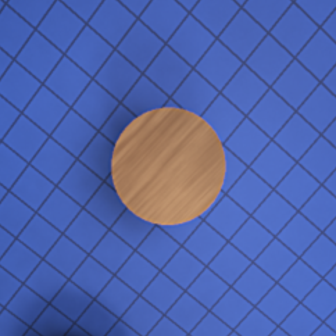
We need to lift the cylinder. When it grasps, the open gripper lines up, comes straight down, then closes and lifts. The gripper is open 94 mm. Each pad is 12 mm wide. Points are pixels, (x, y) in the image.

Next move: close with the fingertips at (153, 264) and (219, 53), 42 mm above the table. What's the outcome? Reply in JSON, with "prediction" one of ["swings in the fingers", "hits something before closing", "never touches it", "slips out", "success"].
{"prediction": "success"}
